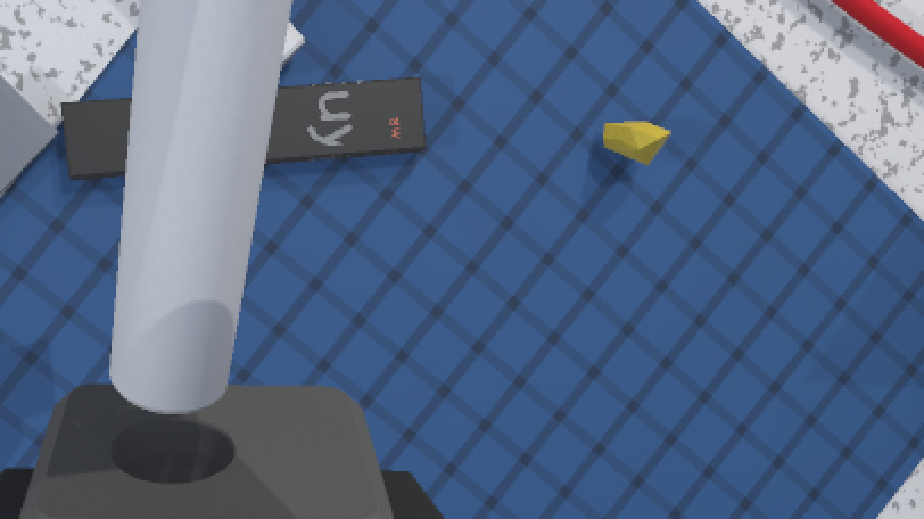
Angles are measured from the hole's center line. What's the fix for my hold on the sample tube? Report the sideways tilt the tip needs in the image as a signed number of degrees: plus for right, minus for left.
6°

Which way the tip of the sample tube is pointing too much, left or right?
It points too much to the left.

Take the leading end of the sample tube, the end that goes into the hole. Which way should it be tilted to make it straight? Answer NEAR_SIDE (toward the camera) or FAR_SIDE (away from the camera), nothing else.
NEAR_SIDE

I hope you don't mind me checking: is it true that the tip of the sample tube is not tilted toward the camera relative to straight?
Yes

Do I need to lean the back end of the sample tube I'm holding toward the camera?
No.

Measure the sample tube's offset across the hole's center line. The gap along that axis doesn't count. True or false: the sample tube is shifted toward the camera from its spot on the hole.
False

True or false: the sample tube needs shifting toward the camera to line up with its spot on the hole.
True

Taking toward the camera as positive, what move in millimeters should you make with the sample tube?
2.7 mm
